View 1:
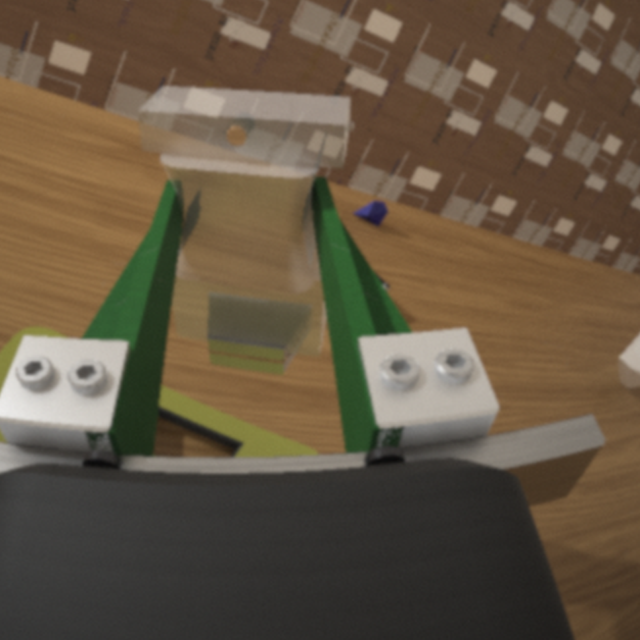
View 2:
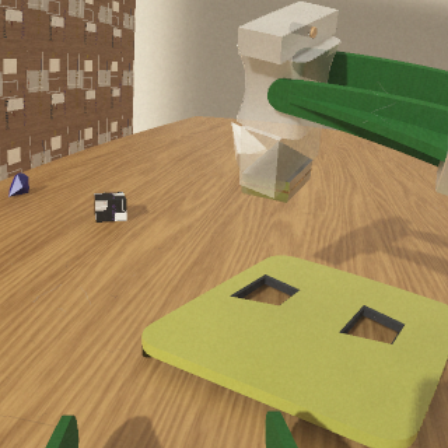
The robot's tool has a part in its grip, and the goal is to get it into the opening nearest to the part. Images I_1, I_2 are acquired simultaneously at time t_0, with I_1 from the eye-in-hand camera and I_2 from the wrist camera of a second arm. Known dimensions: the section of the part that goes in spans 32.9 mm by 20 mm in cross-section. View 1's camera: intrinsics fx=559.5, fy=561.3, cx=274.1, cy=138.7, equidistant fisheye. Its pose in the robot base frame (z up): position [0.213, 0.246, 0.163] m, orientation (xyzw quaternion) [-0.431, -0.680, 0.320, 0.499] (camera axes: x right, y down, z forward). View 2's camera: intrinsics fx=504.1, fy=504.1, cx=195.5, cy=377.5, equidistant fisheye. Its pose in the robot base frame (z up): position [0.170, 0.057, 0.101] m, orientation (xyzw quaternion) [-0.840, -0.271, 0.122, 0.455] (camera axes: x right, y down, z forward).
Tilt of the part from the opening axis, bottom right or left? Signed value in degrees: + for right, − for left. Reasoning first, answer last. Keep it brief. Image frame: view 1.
Bottom at (253, 347)
50 mm back along its center line: (248, 212)
If it were straight, that would be at (325, 215)
The difference has a component of 68.0 px left
At about 3.81 px/mm, that's 68.0 / 3.81 = 17.8 mm
Its rear end leans asin(17.8 / 50) = 21° that way, so its bottom points right
Final answer: +21

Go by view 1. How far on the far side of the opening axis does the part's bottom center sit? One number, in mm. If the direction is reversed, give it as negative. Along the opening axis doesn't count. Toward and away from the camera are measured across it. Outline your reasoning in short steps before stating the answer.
View 1: bottom at (253, 347), opening at (192, 445)
View 2: bottom at (279, 184), opening at (268, 290)
Let g be the gap along the axis, d the offset away from view 1's camera, and s the offset to the right in view 1
s ≈ 1.6 mm
In view 1 it looks 35.8 mm out along the axis: 0.66 g + 0.75 d = 35.8
In view 2 it looks 49.4 mm out along the axis: 0.92 g + 0.21 d + 0.33 s = 49.4
Solving: g = 52.8 mm, d = 1.2 mm
Final answer: +1.2

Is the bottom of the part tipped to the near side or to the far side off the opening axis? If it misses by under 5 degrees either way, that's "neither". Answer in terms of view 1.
Far side
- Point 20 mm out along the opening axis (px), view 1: (211, 412)
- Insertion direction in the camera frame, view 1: [-0.40, 0.87, 0.30]
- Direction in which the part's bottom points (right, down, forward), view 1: [0.00, 0.90, 0.43]
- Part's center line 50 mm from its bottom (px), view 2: (287, 85)
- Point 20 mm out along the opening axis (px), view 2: (273, 252)
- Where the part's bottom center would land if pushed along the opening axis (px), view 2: (268, 289)
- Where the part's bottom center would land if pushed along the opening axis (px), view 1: (197, 444)

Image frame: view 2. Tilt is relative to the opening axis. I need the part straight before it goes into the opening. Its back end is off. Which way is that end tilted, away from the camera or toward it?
Toward the camera.

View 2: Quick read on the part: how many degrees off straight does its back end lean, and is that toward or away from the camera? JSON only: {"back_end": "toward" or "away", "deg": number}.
{"back_end": "toward", "deg": 25}
